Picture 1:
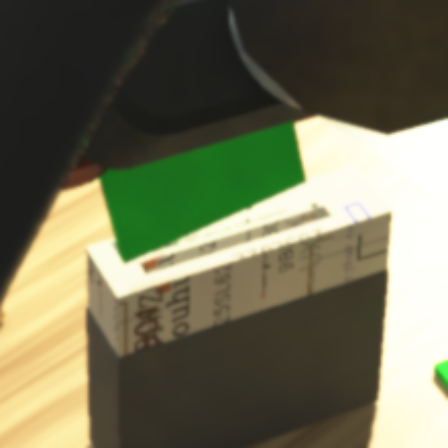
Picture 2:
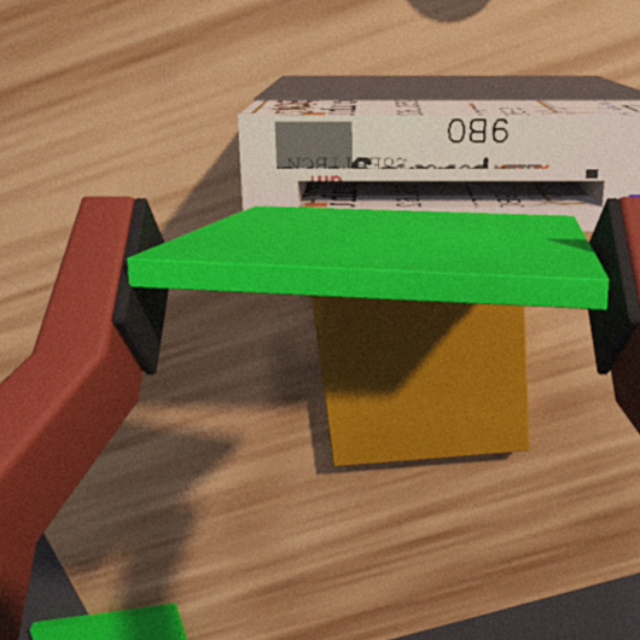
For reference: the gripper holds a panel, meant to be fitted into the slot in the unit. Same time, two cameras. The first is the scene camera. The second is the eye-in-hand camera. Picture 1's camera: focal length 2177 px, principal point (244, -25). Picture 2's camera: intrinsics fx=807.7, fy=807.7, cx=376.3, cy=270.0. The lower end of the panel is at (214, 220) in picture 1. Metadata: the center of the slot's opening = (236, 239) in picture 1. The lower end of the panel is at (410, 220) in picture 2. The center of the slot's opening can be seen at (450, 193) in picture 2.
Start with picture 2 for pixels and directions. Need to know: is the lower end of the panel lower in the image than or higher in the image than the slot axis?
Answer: Lower
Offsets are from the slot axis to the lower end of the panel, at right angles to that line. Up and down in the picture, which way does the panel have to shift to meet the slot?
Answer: Up
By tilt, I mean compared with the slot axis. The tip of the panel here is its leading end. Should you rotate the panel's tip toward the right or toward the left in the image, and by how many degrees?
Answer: Toward the left, 9°
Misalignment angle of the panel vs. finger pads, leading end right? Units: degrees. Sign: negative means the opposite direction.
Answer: 9
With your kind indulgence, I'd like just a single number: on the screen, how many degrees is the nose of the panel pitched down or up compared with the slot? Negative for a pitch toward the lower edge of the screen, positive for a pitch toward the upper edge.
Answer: -7°
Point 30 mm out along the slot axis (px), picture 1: (239, 167)
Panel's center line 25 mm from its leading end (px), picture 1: (199, 158)
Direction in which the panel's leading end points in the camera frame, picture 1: [0.17, 0.82, 0.54]
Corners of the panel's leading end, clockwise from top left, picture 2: (256, 205), (574, 215), (573, 235), (256, 224)
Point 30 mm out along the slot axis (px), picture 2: (465, 231)
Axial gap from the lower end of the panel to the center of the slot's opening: 13.4 mm
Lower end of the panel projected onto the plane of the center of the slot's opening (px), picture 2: (407, 204)
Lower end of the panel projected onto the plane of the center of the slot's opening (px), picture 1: (213, 252)
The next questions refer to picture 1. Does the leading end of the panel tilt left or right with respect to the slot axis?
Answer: Right
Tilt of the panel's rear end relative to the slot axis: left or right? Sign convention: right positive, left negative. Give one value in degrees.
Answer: -11
